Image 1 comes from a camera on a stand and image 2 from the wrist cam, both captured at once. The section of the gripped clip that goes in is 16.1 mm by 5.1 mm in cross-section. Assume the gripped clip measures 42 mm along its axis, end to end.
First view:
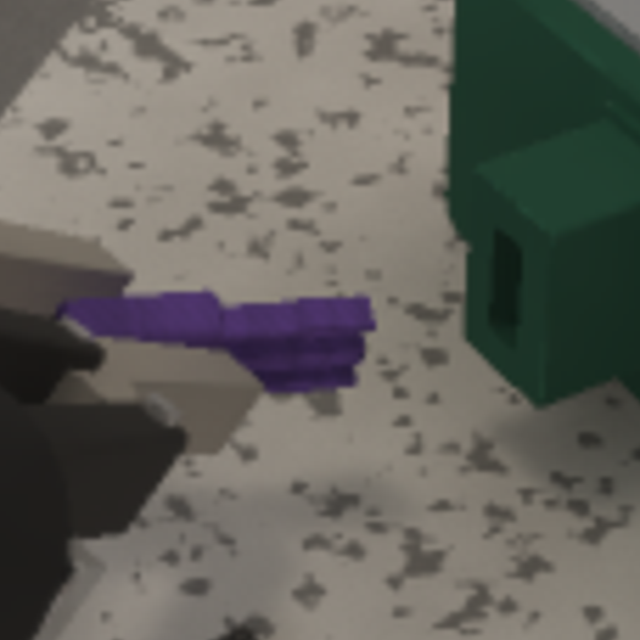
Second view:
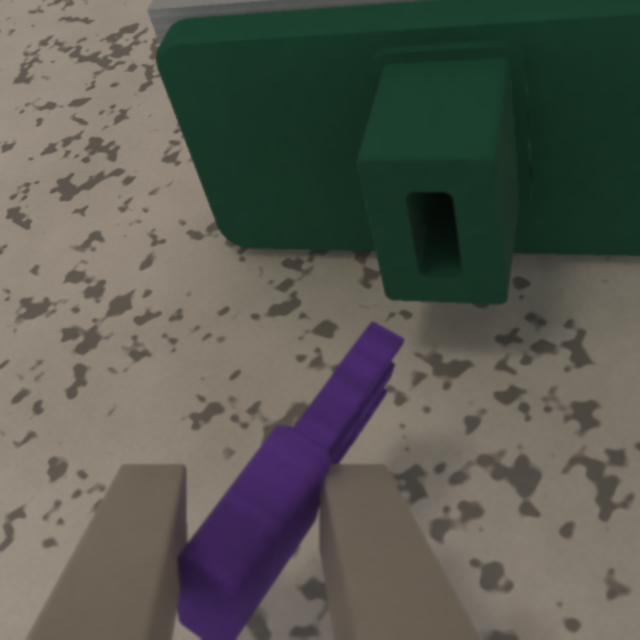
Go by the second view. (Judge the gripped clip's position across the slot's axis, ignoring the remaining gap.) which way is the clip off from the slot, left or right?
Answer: left

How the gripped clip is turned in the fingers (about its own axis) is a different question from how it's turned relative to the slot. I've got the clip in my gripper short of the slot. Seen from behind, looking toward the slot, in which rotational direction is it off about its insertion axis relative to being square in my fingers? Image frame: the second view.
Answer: Clockwise

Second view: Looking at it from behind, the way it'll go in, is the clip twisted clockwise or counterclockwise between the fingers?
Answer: clockwise

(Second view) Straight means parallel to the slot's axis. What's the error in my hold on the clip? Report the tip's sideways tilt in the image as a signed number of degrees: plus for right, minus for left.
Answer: 19°

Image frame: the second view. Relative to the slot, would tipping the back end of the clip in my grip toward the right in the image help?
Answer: Yes

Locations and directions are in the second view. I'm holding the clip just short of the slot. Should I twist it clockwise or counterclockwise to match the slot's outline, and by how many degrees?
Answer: Counterclockwise, 19 degrees.

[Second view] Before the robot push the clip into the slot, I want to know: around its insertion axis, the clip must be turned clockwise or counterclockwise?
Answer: Counterclockwise

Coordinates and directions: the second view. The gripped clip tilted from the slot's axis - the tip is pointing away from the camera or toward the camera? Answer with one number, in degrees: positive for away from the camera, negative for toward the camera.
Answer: 0

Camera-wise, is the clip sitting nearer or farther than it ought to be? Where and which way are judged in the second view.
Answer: farther

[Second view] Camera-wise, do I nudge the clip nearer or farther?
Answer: nearer
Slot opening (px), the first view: (505, 289)
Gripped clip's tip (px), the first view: (362, 341)
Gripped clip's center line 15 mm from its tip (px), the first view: (254, 349)
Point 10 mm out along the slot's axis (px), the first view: (443, 312)
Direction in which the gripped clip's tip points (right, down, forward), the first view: [0.97, -0.07, 0.25]
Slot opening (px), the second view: (435, 236)
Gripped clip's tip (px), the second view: (379, 359)
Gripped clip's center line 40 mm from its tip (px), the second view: (212, 594)
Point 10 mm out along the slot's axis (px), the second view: (425, 287)
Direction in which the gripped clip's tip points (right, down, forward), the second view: [0.55, -0.63, 0.54]
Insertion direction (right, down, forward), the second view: [0.26, -0.74, 0.62]
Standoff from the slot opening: 19.1 mm
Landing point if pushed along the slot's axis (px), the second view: (401, 259)
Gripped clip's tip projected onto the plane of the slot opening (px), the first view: (479, 296)

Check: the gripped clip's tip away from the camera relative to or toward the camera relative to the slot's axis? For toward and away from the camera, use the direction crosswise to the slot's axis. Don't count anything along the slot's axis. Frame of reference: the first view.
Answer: Away

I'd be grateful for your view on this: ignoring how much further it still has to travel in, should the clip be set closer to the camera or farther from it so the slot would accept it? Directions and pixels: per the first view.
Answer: closer

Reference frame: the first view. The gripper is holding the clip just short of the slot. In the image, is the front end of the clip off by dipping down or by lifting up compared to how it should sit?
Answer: down

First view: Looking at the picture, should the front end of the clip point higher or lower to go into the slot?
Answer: higher
